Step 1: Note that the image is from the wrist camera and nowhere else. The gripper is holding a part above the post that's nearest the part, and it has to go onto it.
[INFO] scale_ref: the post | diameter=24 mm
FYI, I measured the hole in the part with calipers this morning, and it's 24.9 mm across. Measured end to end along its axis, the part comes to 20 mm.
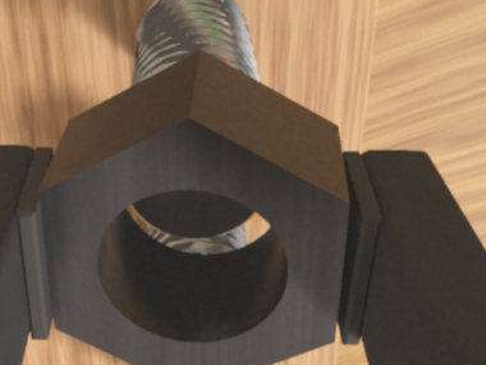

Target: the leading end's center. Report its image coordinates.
[202, 187]
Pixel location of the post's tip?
[195, 180]
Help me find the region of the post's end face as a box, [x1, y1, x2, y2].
[124, 118, 267, 237]
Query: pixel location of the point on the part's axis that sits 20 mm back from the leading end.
[191, 269]
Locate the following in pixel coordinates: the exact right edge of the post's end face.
[267, 179]
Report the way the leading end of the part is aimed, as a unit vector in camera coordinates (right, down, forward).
[0.10, -0.54, 0.83]
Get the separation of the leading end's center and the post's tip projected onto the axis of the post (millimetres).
1.9 mm
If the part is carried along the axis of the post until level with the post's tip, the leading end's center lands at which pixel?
[202, 180]
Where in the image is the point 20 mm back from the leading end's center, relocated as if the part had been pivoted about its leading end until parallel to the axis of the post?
[204, 271]
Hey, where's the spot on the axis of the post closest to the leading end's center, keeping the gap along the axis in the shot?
[196, 187]
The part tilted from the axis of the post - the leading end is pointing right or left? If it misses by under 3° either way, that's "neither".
right
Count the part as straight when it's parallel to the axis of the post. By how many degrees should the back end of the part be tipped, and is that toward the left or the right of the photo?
5°, toward the right.
